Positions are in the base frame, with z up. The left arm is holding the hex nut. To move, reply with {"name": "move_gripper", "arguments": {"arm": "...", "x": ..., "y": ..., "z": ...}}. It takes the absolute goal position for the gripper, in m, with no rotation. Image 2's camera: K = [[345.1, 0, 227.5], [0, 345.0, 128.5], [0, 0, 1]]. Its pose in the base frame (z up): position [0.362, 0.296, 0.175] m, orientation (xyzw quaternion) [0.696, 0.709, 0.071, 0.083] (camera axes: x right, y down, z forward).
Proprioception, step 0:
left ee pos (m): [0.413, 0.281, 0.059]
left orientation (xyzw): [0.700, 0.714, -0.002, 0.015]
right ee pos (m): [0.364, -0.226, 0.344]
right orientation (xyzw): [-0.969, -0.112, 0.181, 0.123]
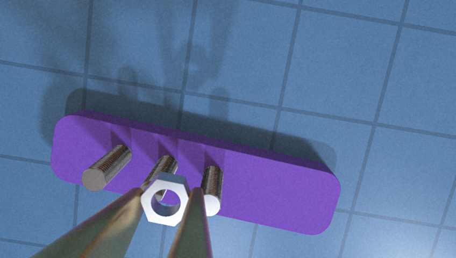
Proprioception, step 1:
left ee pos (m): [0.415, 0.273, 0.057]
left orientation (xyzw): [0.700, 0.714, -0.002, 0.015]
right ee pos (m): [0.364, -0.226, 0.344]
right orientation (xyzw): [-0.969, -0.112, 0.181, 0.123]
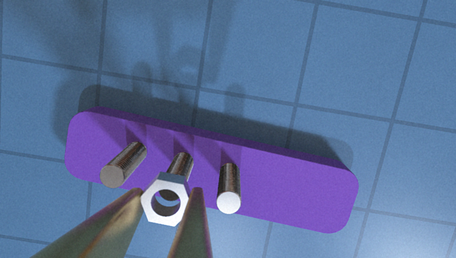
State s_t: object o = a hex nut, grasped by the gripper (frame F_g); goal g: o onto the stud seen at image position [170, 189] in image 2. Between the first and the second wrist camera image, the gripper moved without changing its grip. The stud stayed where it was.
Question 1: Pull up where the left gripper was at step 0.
[0.413, 0.281, 0.059]

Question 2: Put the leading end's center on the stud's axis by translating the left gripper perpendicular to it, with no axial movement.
{"name": "move_gripper", "arguments": {"arm": "left", "x": 0.415, "y": 0.273, "z": 0.057}}

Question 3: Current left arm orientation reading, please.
[0.700, 0.714, -0.002, 0.015]
